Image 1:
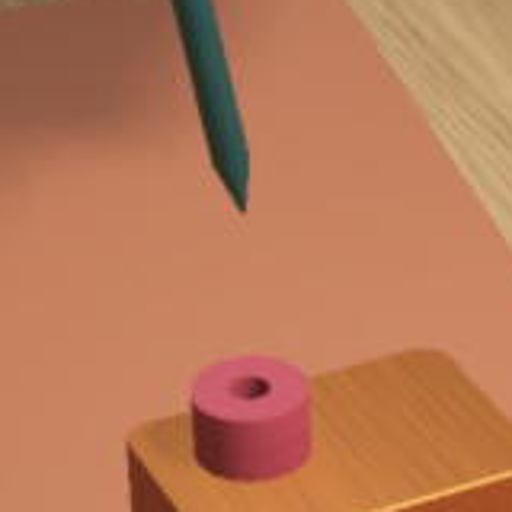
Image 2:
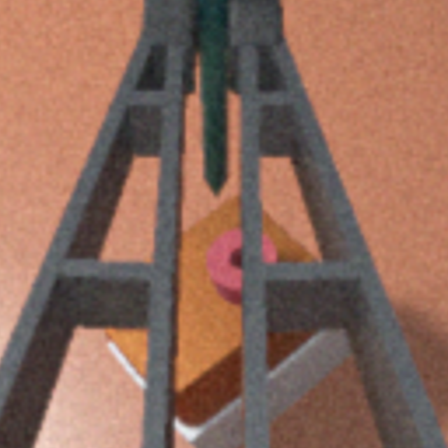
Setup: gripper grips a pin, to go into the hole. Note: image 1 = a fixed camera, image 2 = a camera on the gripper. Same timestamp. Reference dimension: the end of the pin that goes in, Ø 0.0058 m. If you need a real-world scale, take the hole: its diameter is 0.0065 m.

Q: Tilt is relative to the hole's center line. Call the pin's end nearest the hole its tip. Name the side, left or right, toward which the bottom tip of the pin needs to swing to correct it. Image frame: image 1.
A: left
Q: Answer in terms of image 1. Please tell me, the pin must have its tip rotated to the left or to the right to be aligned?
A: To the left.
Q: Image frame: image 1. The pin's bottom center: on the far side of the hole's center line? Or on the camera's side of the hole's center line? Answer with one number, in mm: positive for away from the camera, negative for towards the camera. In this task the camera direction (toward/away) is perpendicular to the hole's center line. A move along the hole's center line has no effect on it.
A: -0.2
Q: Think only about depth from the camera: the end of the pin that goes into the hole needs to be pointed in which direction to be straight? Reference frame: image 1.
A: Away from the camera
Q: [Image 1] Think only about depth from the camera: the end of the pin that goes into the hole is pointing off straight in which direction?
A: Toward the camera
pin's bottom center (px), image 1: (243, 212)
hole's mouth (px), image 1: (249, 388)
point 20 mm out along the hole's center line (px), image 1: (243, 275)
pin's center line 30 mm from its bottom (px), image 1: (199, 31)
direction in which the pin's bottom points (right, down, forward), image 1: [0.23, 0.88, 0.41]
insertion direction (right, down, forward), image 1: [0.07, 0.88, 0.47]
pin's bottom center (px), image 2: (216, 196)
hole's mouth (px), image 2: (240, 258)
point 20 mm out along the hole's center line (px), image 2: (227, 219)
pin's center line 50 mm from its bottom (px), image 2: (214, 52)
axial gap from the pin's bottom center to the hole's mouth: 31.1 mm
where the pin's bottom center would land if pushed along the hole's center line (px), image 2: (238, 258)
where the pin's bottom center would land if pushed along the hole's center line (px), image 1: (253, 388)
